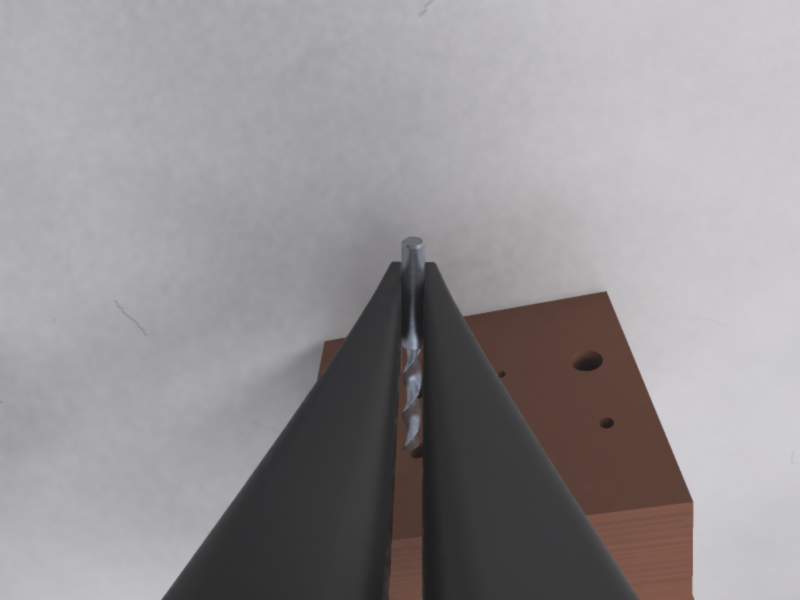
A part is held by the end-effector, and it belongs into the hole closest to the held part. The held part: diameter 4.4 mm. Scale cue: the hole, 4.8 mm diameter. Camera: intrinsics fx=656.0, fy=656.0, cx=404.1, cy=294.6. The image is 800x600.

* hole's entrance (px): (418, 450)
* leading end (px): (410, 446)
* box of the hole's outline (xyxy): [408, 443, 428, 458]
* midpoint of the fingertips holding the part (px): (413, 290)
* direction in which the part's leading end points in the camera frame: [0.00, 0.83, 0.55]
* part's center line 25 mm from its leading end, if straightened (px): (383, 365)
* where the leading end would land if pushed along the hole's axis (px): (417, 467)

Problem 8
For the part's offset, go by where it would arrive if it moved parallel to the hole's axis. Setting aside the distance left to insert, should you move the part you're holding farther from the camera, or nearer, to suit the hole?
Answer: Farther

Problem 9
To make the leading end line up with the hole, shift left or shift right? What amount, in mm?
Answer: 1 mm right

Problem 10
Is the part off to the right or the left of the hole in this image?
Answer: The left

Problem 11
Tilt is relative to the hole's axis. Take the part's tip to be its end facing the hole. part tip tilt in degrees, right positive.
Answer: -13
